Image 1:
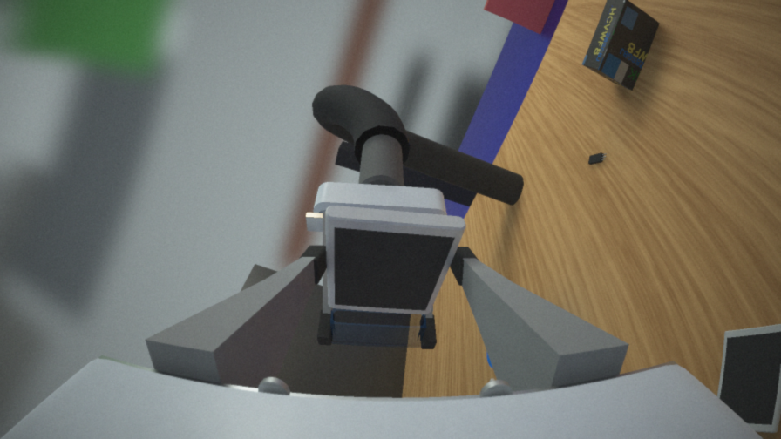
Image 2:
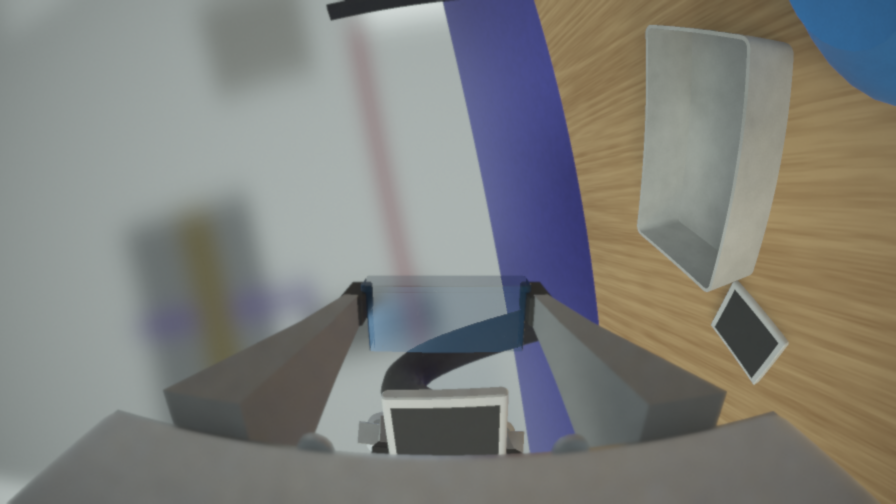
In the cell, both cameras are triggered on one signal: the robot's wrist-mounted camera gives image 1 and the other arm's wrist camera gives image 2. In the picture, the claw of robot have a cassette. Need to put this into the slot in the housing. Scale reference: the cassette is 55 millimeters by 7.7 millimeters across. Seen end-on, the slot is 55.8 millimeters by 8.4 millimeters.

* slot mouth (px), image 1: (378,318)
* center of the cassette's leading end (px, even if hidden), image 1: (379,306)
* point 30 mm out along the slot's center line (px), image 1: (381,291)
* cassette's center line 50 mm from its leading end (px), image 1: (391,247)
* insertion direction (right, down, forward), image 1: [-0.08, 0.71, 0.70]
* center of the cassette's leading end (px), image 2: (444,393)
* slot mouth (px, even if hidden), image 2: (446,346)
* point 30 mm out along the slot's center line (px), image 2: (446,409)
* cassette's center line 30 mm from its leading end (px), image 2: (447,444)
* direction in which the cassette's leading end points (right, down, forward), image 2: [-0.04, -0.97, -0.24]
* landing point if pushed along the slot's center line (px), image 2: (444,338)
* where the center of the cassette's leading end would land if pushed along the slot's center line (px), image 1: (377,328)
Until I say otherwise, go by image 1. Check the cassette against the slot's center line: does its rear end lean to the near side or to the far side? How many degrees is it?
near side, 1°
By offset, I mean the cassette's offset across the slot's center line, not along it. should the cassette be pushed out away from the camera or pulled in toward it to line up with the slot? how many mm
pushed out away from the camera, 7.0 mm
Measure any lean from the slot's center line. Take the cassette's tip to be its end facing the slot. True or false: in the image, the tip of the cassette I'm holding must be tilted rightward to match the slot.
True
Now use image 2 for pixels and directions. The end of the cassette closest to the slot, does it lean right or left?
It leans left.
